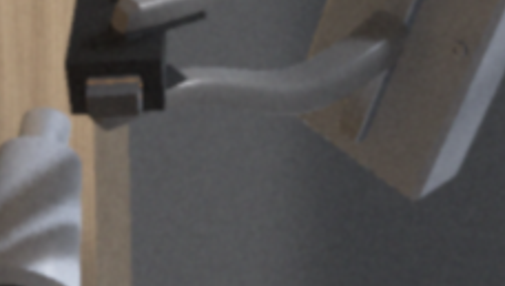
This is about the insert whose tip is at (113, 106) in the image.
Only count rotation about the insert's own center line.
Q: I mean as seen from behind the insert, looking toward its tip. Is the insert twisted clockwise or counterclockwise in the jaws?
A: Clockwise
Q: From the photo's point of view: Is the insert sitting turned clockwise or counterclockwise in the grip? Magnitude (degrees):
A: Counterclockwise, 17 deg
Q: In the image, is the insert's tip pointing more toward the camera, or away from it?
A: Toward
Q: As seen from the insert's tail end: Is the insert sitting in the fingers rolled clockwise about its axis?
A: Yes
